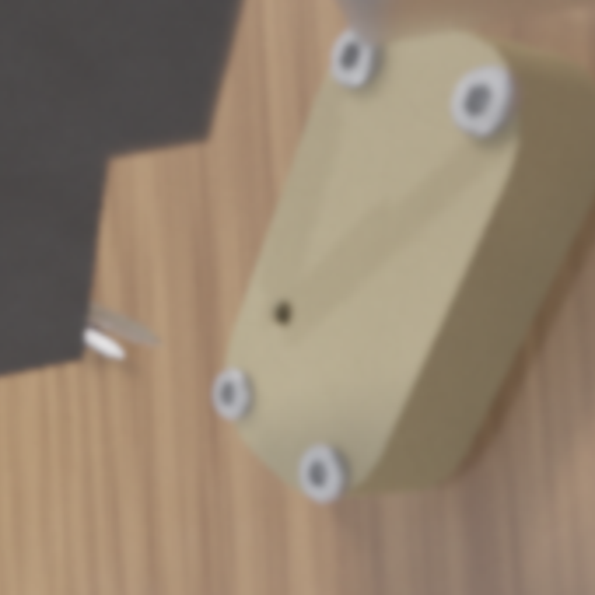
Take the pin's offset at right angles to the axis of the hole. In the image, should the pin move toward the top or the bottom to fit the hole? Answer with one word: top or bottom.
top

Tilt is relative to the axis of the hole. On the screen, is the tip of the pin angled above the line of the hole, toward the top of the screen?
No

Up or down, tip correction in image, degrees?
Up 19°

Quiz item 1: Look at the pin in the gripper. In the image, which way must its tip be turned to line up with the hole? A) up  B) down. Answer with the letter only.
A

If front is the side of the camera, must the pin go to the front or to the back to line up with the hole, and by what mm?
To the front, 6 mm.

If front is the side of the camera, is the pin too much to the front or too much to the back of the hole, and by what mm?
Too much to the back, 6 mm.

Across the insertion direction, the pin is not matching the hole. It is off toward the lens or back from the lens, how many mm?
Back from the lens, 6 mm.
